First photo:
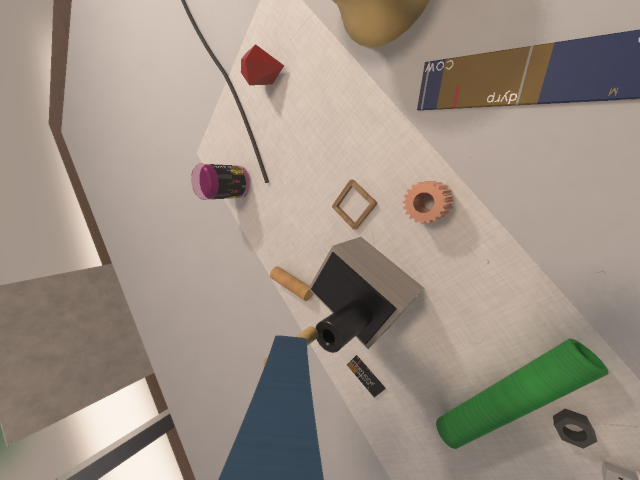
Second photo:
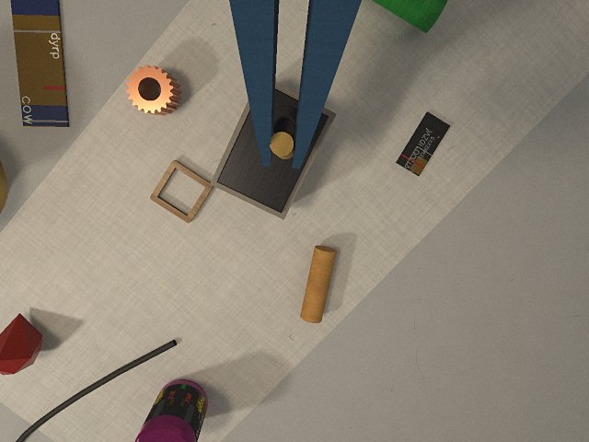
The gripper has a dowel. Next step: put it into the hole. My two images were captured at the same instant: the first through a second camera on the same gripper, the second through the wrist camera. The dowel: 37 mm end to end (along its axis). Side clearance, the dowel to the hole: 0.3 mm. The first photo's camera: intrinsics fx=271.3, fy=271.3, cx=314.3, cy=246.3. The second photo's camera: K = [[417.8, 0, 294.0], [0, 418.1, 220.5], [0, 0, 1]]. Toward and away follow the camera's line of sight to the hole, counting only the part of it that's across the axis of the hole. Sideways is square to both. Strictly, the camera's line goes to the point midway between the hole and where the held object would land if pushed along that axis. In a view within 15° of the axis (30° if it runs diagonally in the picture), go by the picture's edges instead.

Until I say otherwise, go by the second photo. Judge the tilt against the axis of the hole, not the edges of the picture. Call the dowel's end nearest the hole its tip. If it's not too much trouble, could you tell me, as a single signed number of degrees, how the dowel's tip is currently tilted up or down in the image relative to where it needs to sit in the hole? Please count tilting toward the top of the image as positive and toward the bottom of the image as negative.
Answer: -4°
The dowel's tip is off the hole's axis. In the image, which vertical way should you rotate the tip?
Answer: Up
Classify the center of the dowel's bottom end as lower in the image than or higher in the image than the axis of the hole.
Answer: Lower
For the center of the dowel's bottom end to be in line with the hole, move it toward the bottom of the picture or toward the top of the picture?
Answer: Up
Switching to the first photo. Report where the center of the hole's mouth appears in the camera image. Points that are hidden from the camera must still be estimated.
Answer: (327, 337)
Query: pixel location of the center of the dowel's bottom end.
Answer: (312, 332)
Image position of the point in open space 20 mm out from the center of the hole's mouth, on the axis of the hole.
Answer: (305, 353)
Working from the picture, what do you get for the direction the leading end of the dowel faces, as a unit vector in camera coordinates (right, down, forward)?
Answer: [0.55, -0.17, 0.81]
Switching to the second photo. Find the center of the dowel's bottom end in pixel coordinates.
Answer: (285, 149)
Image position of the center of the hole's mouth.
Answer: (285, 128)
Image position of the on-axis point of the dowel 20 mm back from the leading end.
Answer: (283, 147)
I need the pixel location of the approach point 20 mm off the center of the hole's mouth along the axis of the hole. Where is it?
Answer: (284, 126)
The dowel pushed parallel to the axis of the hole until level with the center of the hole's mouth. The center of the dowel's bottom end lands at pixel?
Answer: (285, 149)
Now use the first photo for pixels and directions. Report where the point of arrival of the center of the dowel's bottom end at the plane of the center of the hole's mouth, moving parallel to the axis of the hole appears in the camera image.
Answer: (315, 331)
